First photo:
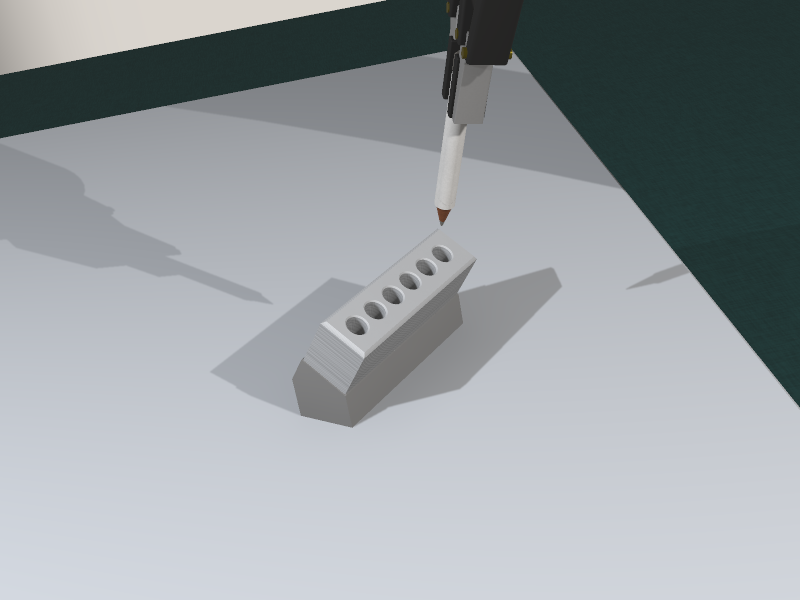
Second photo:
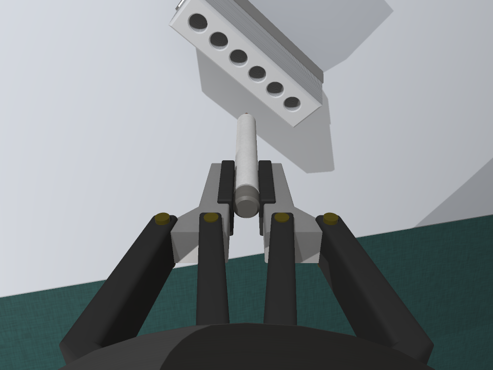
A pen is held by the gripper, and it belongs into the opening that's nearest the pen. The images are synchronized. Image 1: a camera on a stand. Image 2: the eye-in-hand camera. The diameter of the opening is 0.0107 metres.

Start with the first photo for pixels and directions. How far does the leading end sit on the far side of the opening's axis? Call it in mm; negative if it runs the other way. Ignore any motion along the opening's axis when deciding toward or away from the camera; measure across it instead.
-1.5
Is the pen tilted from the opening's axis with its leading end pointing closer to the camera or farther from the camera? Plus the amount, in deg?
Closer, 0.1 degrees
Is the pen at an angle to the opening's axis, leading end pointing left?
No
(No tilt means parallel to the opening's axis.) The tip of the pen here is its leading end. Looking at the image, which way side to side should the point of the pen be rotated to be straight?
Left
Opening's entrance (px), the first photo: (410, 280)
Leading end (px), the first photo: (441, 225)
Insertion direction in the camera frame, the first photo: [-0.35, 0.64, 0.69]
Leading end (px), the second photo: (246, 113)
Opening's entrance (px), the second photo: (257, 74)
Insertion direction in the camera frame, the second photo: [0.12, -0.71, 0.69]
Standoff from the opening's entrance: 41.4 mm
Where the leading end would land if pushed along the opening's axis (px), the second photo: (254, 74)
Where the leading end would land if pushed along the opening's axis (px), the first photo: (410, 283)
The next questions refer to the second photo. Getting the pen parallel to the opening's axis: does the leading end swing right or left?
Right
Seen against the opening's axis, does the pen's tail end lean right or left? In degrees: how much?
Right, 4.5 degrees
